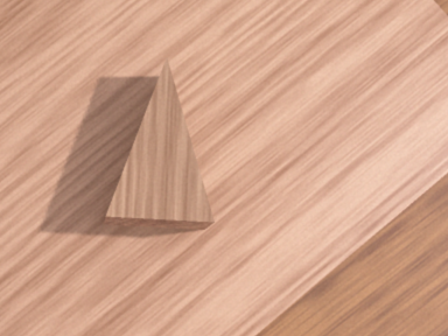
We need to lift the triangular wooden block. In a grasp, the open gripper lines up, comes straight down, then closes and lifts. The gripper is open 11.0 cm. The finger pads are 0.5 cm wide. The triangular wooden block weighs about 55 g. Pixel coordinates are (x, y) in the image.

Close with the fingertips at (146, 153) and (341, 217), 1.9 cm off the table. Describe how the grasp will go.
A finger hits the triangular wooden block on the way in.
